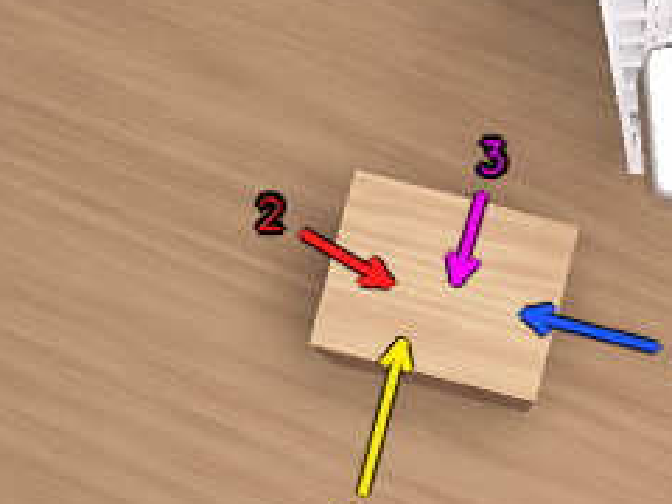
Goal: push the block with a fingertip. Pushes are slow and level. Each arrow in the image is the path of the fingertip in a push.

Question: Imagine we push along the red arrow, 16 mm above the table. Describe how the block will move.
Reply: It slides along with almost no turn.
